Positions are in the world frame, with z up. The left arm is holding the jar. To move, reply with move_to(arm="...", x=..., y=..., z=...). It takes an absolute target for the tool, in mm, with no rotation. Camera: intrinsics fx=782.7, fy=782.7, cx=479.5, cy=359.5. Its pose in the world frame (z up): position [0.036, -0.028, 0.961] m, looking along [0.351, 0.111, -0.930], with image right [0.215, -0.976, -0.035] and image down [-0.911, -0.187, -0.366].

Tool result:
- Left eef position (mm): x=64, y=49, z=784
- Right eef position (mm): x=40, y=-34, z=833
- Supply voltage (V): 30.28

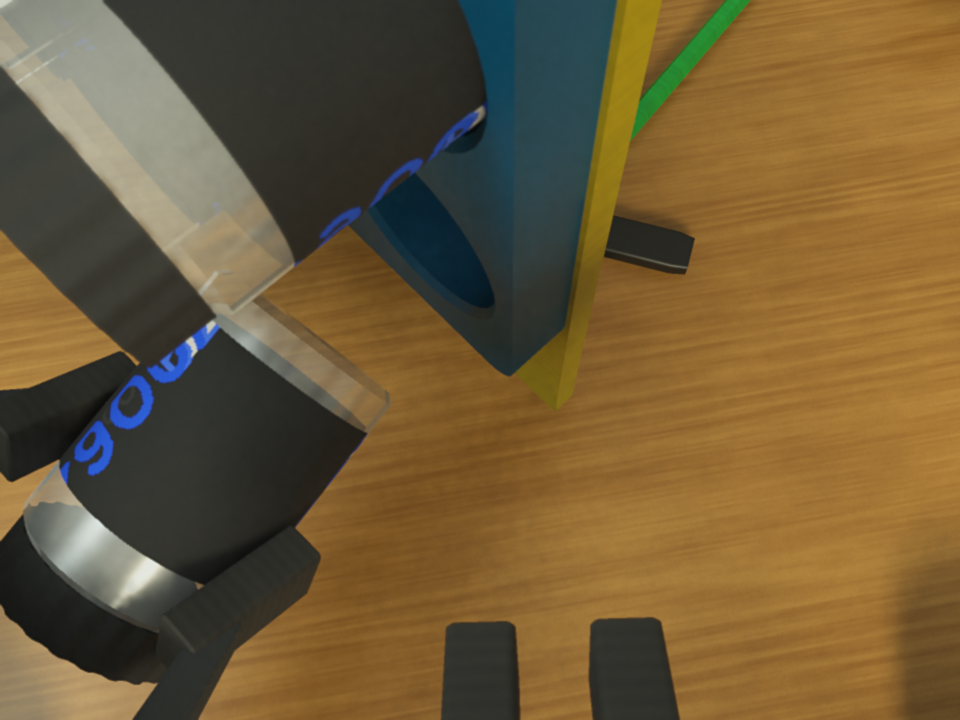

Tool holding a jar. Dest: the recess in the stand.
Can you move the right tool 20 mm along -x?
move_to(arm="right", x=20, y=-34, z=833)
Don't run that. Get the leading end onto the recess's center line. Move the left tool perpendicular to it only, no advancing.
move_to(arm="left", x=65, y=50, z=789)
